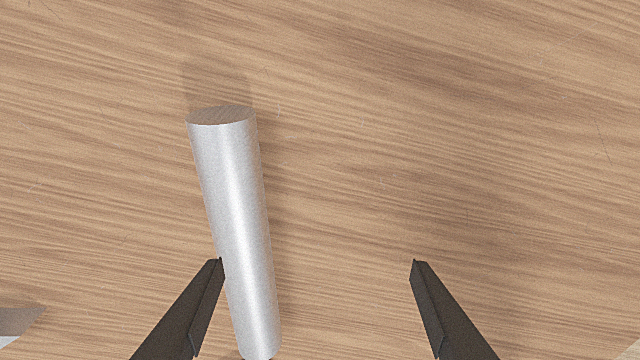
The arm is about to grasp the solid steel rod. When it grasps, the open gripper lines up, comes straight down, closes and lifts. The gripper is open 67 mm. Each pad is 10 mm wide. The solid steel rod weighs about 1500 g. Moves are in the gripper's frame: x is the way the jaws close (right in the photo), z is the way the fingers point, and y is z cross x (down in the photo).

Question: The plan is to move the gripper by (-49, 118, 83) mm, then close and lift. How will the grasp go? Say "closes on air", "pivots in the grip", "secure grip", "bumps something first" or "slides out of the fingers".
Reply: pivots in the grip

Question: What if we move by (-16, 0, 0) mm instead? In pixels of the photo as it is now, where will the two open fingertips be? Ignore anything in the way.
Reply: (178, 267) and (365, 268)

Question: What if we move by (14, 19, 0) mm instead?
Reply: (265, 303) and (438, 304)
